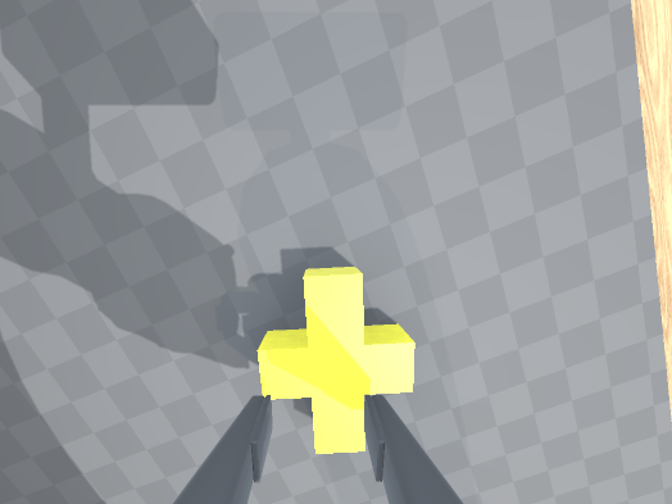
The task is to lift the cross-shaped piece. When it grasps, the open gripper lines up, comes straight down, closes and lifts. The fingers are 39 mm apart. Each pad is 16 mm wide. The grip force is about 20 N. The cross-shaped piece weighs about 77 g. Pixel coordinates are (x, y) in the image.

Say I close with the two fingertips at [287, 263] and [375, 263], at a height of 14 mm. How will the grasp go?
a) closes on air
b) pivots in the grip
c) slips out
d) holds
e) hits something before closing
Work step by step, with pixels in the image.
Way in: clear.
The fingers overlap it by 13 mm from their tips.
Width at the pads: 23 mm
Once gripped, the pads press on it head-on.
Weight: about 77 g
Center of mass: [335, 359], 42 mm horizontally from the middle of where it's gripped
The pads can hold that.
Answer: d
